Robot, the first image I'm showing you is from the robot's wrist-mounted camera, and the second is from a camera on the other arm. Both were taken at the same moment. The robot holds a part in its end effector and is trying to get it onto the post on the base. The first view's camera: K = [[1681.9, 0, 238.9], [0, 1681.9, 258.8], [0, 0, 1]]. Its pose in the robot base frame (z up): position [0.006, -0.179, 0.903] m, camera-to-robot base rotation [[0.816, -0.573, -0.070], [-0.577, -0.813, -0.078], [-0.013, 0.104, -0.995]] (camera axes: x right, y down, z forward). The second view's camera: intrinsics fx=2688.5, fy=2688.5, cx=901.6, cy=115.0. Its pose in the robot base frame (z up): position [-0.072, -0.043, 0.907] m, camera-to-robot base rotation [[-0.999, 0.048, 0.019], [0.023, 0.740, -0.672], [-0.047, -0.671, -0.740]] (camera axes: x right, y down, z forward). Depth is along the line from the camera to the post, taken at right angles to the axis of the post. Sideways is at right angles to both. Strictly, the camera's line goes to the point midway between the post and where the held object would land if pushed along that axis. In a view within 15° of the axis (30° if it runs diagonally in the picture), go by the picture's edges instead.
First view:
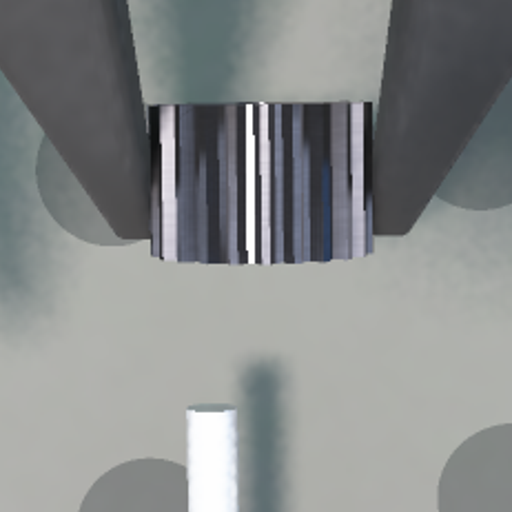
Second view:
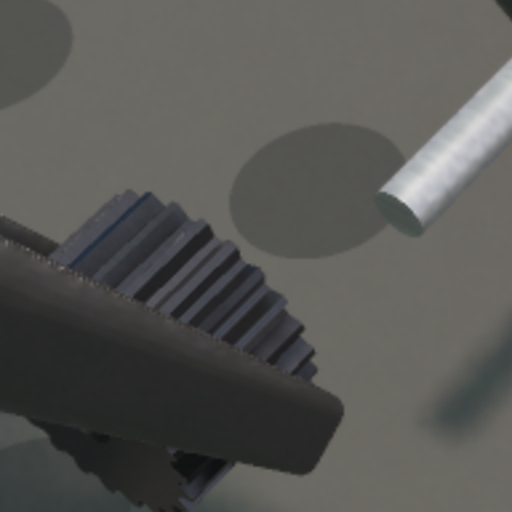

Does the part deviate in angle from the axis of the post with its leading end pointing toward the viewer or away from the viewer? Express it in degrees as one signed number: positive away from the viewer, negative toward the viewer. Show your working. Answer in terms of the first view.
If it were straight, the part would be seen about 84° from end-on
It's seen about 84° from end-on
Its tail end leans 84 - 84 = 0°
Final answer: 0

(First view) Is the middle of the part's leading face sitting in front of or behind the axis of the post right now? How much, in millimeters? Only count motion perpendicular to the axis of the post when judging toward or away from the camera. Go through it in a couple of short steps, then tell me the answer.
The first view: leading end at [262, 253], post at [211, 407]
The second view: leading end at [212, 292], post at [398, 215]
Let g be the gap along the axis, d the offset away from the first view's camera, and s the offset to the right in the first view
s ≈ 5.8 mm
In the first view it looks 16.7 mm out along the axis: 0.98 g + 0.19 d = 16.7
In the second view it looks -7.0 mm across the axis (right is positive): 0.59 d - 0.8 s = -7.0
Solving: g = 17.8 mm, d = -4.0 mm
Final answer: in front, 4.0 mm

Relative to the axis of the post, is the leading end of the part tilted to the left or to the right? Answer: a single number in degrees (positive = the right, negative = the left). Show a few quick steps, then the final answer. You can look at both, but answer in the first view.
Leading end at [262, 253]
10 mm back along its center line: [260, 161]
If it were straight, that would be at [260, 161]
The difference has a component of 0.0 px to the right
At about 9.25 px/mm, that's 0.0 / 9.25 = 0.0 mm
Its tail end leans asin(0.0 / 10) = 0° that way
Final answer: 0

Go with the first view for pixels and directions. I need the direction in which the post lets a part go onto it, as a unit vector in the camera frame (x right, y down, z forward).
[0.01, 0.99, 0.10]

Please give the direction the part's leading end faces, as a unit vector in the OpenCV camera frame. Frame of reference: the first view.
[0.01, 0.99, 0.10]

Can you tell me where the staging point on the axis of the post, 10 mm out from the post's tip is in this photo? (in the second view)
[327, 287]

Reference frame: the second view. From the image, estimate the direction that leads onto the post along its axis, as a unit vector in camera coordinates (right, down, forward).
[0.55, -0.64, 0.54]

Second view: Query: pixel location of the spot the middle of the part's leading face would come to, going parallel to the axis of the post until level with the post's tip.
[343, 163]

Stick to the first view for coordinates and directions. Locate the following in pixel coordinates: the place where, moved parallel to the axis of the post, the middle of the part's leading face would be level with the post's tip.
[264, 413]

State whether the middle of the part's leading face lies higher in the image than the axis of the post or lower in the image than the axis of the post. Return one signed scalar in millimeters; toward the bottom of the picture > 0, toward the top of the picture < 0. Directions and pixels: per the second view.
-7.0

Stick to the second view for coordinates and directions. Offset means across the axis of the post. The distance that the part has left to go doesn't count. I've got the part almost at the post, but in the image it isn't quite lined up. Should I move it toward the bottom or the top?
bottom
